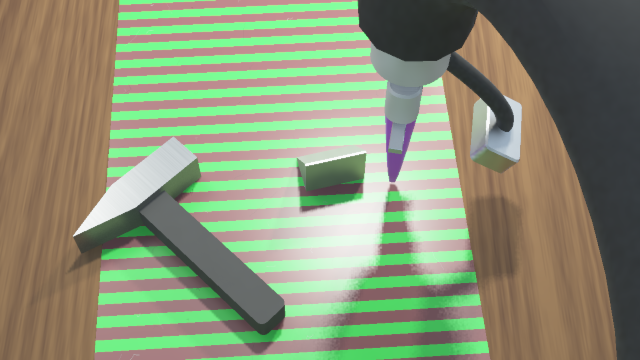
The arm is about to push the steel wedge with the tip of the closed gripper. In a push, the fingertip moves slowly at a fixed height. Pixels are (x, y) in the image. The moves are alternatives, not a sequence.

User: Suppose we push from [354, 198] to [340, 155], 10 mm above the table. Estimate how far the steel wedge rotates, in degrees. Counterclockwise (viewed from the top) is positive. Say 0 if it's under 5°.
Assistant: 52

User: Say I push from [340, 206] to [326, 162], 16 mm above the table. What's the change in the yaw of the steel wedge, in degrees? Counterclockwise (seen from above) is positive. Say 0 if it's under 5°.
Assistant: -27

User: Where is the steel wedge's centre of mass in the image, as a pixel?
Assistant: [332, 164]

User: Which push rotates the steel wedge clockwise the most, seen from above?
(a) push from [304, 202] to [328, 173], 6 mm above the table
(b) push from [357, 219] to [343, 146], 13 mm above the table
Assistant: (a)

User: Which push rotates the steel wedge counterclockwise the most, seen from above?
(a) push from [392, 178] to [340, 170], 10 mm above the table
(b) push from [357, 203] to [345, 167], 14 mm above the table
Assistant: (b)

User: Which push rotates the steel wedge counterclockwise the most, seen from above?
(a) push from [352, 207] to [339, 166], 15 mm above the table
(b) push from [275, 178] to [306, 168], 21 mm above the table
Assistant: (a)
